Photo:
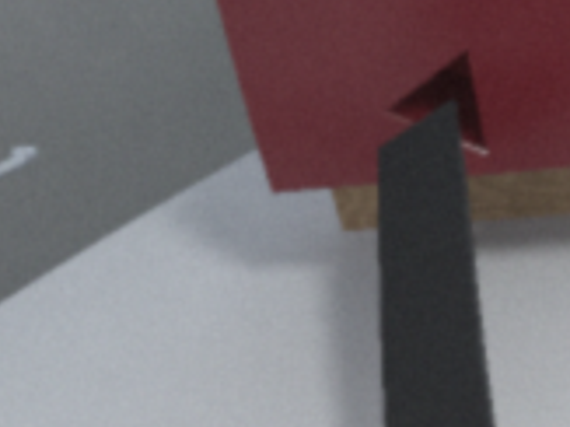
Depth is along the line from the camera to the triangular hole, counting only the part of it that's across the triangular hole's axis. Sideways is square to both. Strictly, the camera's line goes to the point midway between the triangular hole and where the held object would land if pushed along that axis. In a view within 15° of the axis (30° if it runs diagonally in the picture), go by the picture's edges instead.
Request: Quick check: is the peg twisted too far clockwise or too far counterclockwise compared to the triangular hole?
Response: clockwise
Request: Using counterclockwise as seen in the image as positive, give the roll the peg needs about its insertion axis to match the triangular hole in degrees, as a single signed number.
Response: 5
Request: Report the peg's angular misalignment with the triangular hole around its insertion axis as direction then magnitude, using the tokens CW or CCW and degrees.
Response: CW 5
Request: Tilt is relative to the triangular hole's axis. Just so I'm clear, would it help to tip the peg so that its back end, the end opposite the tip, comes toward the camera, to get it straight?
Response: Yes
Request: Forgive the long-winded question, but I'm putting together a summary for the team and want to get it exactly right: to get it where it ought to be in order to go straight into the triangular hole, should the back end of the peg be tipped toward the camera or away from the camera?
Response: Toward
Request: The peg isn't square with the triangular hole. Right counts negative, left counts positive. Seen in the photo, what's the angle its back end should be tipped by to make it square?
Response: 20°
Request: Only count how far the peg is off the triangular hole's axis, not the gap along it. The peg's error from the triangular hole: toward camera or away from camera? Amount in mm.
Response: Away from camera, 4.3 mm.
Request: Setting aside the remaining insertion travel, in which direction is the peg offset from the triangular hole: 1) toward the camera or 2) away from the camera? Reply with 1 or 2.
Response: 2
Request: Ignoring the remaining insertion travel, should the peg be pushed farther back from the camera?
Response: No.
